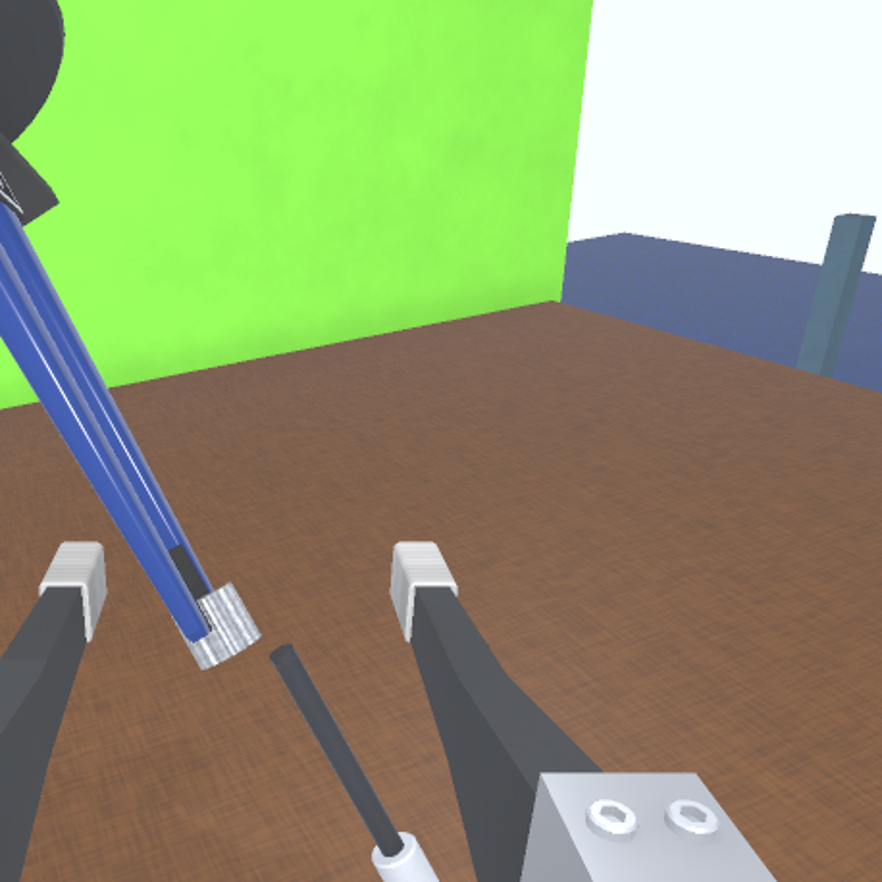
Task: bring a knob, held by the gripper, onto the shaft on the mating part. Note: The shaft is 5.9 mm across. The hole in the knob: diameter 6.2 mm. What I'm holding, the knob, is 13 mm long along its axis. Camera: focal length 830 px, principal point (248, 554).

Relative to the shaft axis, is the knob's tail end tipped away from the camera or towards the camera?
Away

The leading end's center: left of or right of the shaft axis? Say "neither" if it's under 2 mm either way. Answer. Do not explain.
Left

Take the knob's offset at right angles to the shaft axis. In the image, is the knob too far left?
Yes

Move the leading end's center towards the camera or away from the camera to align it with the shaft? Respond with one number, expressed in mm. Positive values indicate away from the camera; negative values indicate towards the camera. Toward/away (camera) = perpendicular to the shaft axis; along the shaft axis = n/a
+1.2

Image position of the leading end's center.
(231, 652)

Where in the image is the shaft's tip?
(280, 651)

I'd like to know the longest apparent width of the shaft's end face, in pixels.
26 px

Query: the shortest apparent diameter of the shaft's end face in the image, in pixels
10 px

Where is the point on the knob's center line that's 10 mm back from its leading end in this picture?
(208, 612)

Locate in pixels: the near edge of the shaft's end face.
(283, 655)

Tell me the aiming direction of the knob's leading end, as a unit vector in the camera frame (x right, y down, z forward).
[0.49, 0.87, 0.01]

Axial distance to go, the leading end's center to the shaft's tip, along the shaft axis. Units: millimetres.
6.1 mm

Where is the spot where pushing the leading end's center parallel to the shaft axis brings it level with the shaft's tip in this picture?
(244, 675)
